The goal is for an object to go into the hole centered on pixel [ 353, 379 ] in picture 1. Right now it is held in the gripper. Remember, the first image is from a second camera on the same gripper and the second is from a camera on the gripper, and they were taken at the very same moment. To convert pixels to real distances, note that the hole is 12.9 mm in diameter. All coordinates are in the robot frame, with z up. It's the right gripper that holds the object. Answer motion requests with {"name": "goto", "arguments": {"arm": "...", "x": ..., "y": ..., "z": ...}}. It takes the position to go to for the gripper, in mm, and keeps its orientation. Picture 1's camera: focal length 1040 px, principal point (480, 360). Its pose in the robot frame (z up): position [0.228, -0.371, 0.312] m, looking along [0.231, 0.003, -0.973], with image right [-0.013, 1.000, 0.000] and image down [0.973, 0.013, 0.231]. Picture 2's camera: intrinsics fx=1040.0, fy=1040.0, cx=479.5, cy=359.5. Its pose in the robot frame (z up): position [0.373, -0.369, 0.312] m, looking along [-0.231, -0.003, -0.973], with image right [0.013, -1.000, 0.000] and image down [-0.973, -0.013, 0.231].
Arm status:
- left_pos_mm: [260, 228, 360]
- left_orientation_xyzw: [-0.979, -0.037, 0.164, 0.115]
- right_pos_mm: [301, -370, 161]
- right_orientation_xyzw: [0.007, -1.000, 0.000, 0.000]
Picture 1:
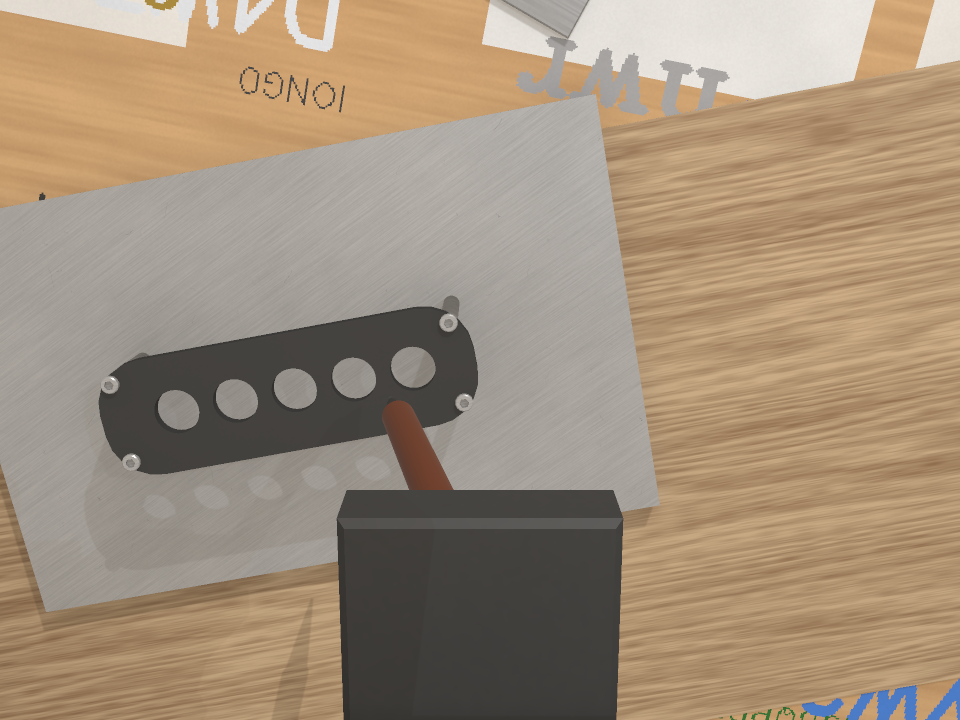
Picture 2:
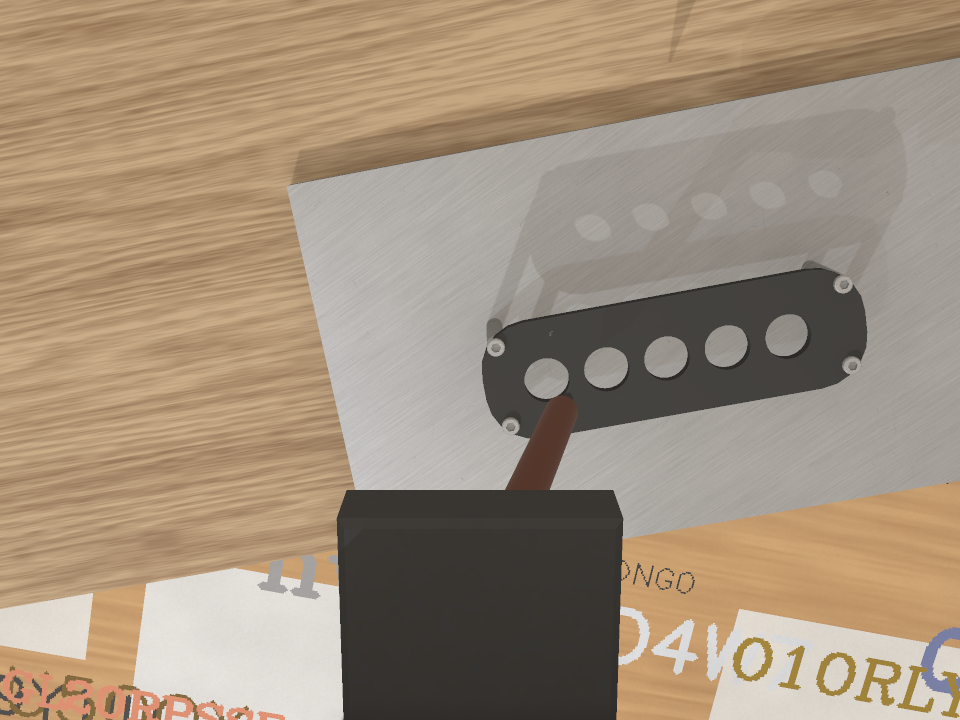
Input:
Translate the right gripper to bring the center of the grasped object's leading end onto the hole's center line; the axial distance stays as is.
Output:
{"name": "goto", "arguments": {"arm": "right", "x": 302, "y": -382, "z": 161}}
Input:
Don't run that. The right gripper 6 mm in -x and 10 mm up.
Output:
{"name": "goto", "arguments": {"arm": "right", "x": 295, "y": -370, "z": 171}}
